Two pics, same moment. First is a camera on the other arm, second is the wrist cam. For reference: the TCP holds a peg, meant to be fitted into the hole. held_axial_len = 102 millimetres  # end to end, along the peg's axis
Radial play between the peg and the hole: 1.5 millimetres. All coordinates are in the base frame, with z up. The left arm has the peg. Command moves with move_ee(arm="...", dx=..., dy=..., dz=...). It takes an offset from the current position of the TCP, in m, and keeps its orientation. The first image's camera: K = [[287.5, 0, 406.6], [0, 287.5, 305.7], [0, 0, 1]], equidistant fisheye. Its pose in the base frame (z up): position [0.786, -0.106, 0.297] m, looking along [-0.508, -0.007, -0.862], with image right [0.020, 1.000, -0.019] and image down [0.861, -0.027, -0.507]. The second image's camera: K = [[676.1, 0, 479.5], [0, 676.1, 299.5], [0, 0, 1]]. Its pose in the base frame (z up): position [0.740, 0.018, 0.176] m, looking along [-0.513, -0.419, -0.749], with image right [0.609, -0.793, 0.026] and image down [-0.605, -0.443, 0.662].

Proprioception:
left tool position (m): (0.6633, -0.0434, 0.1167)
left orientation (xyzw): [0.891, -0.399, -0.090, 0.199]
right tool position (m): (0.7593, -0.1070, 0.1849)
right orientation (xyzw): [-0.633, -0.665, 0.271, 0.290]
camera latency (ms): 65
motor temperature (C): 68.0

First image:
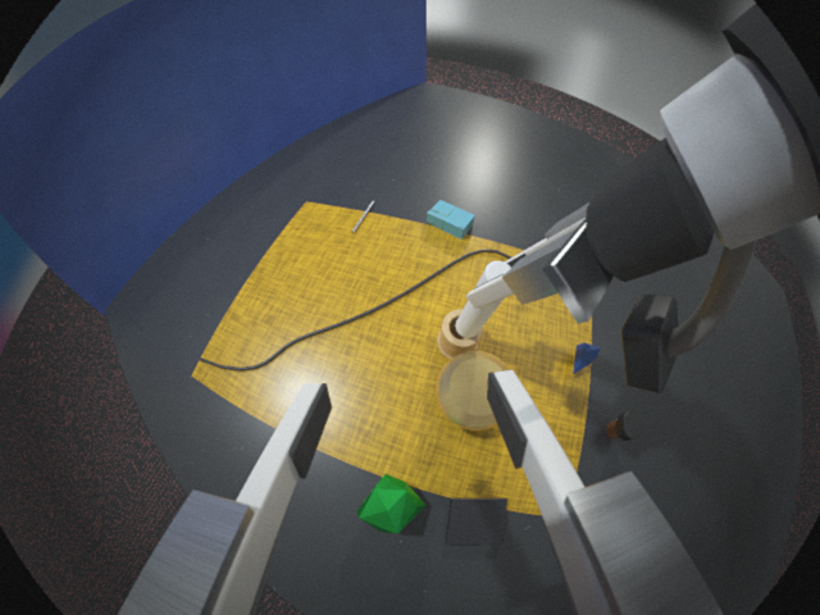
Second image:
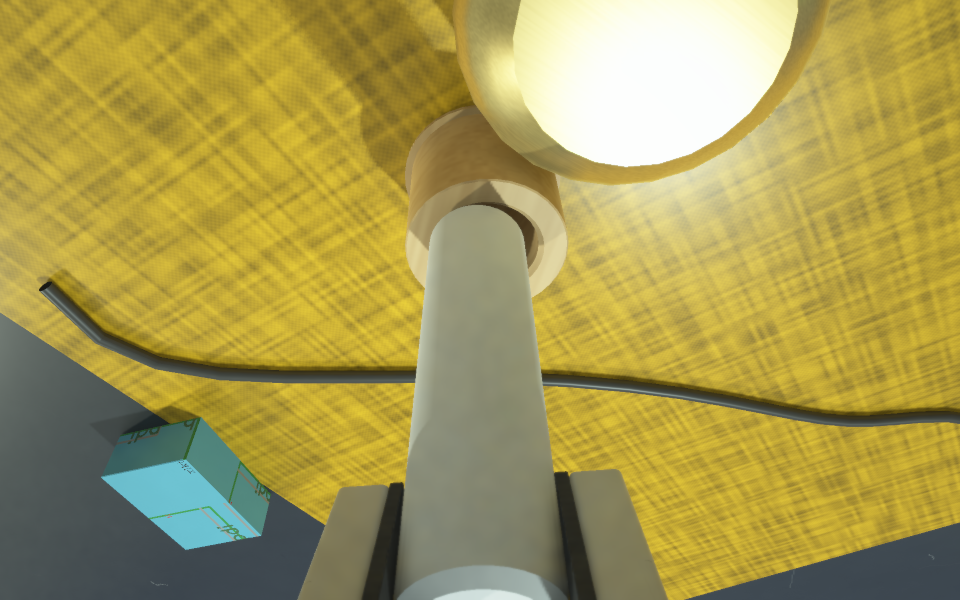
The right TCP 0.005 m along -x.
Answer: move_ee(arm="right", dx=-0.0050, dy=0.0000, dz=0.0000)
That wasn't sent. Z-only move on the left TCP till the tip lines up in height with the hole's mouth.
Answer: move_ee(arm="left", dx=0.0000, dy=0.0000, dz=-0.0013)
